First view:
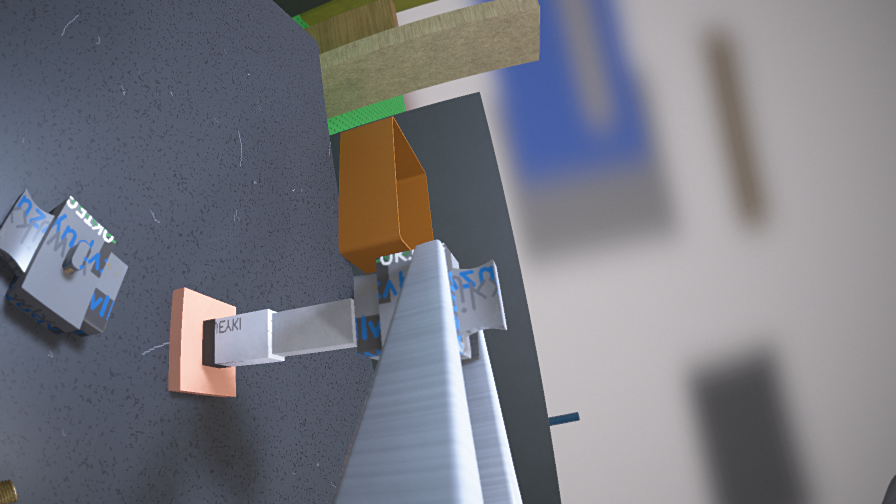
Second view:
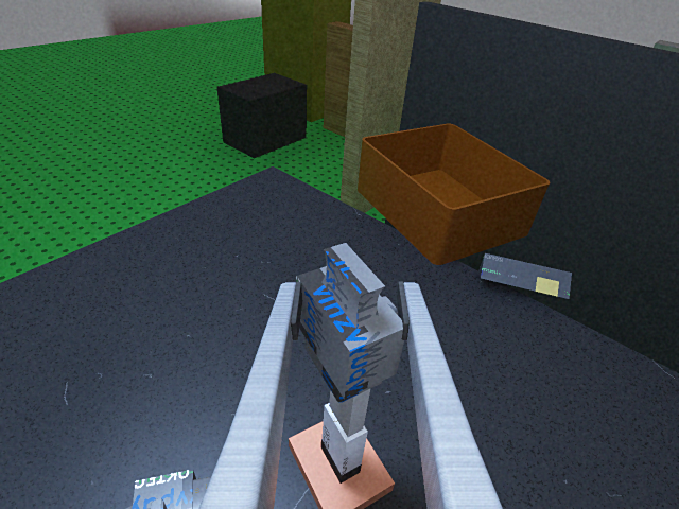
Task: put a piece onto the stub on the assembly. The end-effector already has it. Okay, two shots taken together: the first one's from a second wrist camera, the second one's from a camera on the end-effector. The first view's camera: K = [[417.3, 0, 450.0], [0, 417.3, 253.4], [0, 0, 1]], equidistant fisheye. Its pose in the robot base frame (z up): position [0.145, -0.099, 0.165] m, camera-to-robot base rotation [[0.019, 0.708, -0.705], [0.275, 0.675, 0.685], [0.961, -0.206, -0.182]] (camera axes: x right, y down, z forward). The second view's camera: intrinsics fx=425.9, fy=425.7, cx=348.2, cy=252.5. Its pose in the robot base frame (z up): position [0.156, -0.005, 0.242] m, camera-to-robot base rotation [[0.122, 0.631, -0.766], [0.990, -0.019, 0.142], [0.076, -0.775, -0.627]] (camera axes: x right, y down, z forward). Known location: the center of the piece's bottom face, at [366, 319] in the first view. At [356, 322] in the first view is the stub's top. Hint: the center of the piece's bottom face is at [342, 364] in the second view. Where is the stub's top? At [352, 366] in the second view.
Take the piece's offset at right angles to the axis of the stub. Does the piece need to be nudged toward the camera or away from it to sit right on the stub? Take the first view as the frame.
Away from it
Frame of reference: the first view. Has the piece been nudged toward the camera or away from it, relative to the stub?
Toward it
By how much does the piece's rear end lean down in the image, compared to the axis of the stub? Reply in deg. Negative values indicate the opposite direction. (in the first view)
0
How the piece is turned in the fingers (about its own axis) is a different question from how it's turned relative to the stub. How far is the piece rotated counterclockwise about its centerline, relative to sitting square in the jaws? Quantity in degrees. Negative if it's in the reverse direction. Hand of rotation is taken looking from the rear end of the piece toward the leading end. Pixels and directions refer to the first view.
31
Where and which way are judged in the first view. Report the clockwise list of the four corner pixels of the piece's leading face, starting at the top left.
[352, 275], [374, 289], [379, 360], [357, 354]
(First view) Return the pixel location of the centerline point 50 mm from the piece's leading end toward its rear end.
[495, 295]
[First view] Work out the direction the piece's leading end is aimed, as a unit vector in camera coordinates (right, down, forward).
[-0.96, 0.20, 0.18]
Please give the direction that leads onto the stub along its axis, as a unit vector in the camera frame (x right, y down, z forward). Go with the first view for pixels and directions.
[-0.96, 0.21, 0.18]
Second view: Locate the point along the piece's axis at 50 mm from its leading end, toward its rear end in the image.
[352, 271]
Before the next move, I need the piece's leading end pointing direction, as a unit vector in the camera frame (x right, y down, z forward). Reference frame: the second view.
[-0.08, 0.77, 0.63]
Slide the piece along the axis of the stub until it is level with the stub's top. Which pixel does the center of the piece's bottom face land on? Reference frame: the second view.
[341, 374]
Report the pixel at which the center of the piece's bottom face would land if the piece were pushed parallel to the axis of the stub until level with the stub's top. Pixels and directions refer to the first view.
[349, 322]
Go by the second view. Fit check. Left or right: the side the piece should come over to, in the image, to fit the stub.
Right
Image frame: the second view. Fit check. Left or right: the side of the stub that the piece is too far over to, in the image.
Left
